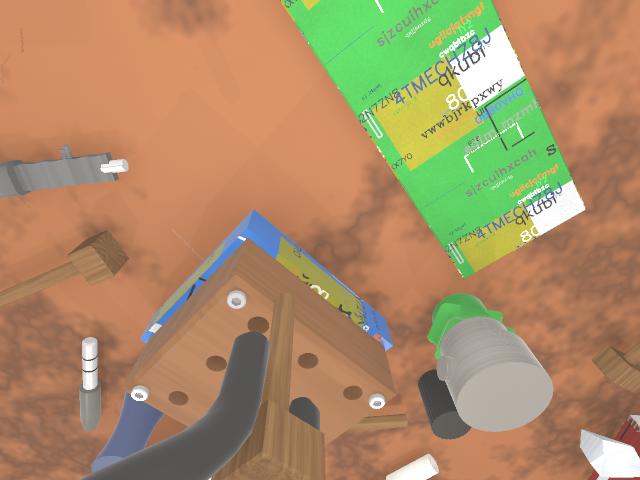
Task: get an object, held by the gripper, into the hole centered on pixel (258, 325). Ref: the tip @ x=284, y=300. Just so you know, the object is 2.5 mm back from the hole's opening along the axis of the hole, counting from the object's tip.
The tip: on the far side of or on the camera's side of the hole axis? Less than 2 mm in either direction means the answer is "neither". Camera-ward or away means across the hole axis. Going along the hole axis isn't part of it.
Camera's side

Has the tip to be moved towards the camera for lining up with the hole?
No

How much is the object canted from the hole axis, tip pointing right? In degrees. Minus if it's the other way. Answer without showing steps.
0

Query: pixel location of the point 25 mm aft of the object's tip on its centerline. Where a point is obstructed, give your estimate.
x=279, y=360

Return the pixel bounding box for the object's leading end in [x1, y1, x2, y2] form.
[274, 292, 295, 308]

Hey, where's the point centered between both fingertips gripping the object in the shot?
x=279, y=375

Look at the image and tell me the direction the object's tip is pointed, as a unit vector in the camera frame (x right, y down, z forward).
[-0.02, -0.47, 0.88]

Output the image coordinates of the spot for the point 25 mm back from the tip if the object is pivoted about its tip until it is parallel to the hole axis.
x=279, y=357

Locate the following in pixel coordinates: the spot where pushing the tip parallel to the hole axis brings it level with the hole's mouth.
x=285, y=296

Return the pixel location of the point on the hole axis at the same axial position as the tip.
x=257, y=330
